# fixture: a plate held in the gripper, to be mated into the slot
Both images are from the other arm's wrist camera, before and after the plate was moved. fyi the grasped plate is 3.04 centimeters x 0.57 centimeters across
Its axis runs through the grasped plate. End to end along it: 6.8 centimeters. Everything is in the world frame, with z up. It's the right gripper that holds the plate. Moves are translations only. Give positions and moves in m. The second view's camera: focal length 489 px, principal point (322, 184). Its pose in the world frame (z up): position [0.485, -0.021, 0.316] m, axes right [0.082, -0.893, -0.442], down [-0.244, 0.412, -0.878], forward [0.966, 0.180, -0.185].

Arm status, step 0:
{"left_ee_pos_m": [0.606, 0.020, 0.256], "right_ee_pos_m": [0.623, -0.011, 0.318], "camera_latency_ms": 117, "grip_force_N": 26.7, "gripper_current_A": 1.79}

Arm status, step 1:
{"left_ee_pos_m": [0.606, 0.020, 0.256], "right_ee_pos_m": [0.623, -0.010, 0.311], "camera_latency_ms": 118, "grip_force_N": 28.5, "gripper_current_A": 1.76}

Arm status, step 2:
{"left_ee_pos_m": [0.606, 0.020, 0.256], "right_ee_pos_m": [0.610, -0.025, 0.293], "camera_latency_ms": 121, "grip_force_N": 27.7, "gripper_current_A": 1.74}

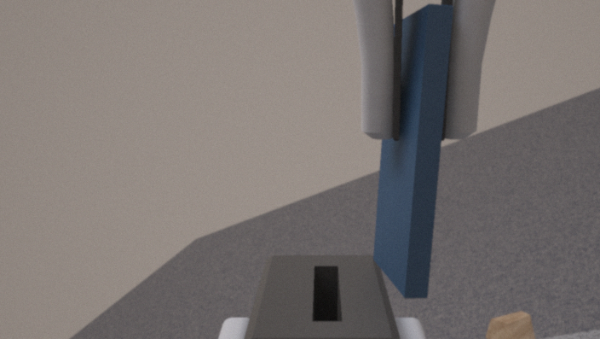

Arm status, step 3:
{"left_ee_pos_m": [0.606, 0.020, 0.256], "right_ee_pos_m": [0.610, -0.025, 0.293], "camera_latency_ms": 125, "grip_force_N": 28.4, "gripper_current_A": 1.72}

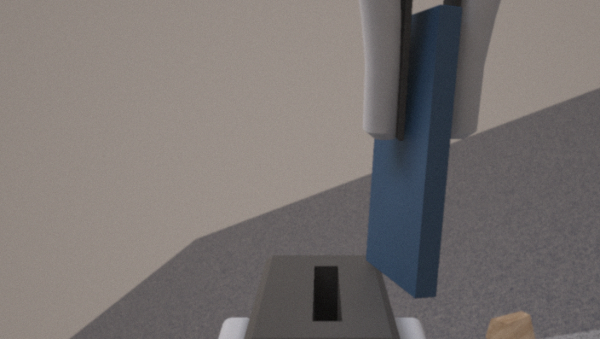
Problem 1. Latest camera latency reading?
125 ms
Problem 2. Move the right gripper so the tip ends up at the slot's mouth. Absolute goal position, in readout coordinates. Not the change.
[0.604, -0.007, 0.300]
